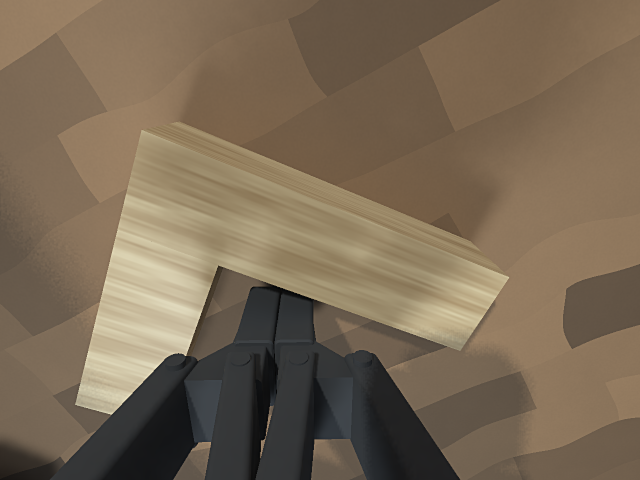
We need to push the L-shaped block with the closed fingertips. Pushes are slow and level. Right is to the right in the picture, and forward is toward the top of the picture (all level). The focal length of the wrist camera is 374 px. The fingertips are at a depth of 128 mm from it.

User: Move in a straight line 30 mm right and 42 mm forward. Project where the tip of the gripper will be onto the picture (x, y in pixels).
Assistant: (375, 193)

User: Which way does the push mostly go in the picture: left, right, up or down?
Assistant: up

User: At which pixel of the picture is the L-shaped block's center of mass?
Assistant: (256, 267)

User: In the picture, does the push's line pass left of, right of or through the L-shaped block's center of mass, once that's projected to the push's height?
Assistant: Right of it

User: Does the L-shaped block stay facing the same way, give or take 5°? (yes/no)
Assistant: no
